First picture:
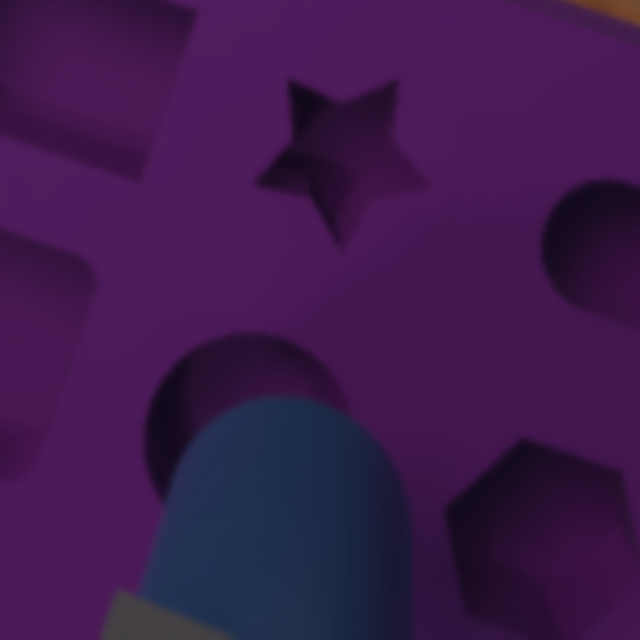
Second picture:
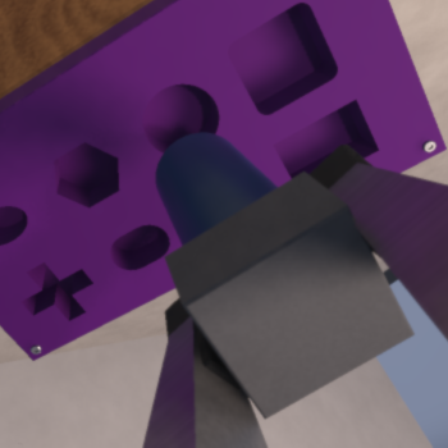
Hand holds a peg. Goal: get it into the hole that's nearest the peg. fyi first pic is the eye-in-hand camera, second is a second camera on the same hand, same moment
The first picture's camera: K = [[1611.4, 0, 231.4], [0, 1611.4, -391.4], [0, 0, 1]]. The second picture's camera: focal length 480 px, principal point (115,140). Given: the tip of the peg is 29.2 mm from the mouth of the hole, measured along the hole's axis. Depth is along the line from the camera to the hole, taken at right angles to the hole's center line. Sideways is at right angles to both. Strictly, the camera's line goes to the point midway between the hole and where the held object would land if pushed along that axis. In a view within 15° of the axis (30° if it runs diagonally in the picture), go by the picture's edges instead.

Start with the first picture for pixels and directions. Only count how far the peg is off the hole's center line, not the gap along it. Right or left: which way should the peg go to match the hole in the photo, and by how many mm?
Left, 4.1 mm
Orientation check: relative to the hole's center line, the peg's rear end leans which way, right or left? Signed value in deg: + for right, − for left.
-6
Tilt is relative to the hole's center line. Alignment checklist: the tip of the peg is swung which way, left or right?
right
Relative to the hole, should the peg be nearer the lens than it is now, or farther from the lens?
Farther
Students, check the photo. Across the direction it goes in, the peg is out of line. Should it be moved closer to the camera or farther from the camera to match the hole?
Farther
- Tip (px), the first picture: (288,522)
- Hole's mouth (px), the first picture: (249,440)
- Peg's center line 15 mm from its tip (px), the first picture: (276,600)
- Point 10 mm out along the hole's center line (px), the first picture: (249,479)
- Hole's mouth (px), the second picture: (181,121)
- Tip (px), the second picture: (199,175)
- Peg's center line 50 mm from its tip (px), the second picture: (269,272)
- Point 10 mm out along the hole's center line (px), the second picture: (185,132)
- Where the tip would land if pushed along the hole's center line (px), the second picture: (183,137)
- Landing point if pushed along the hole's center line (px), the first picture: (280,402)
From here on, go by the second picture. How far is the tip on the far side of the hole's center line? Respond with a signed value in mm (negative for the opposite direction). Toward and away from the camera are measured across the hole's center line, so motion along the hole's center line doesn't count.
5.9
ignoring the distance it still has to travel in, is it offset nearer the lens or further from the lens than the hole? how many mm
further from the lens, 5.9 mm
